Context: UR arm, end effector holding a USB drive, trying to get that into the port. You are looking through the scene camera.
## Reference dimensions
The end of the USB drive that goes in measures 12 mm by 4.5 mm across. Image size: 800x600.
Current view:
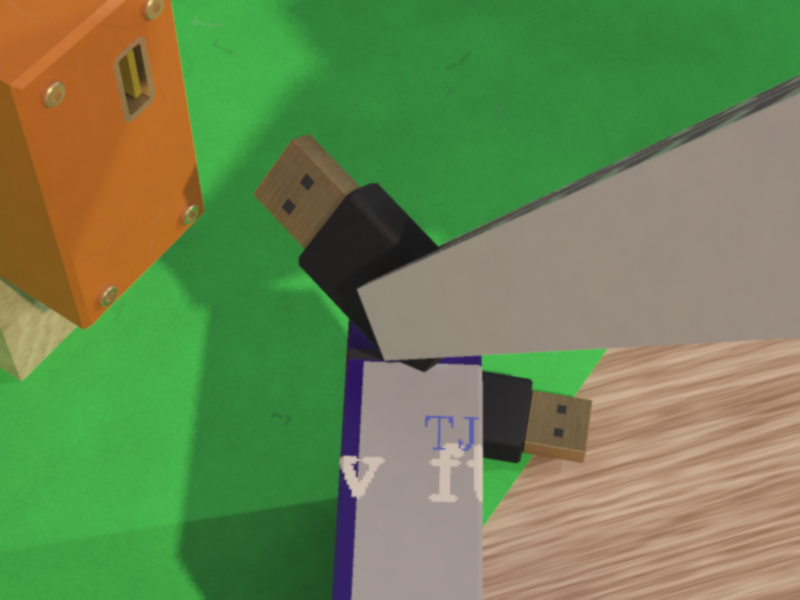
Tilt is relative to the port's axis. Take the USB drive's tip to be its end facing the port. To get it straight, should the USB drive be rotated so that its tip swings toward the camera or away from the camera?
Away from the camera
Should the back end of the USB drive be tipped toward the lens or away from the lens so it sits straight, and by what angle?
Toward the lens, 8.2°
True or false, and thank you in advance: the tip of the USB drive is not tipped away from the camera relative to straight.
True
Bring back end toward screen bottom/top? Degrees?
Toward screen top, 16.5°
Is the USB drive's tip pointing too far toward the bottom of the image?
No
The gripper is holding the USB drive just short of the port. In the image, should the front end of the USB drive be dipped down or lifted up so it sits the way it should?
down
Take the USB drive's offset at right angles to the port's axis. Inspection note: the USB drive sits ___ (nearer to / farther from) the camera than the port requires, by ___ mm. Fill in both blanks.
Nearer to, 1 mm
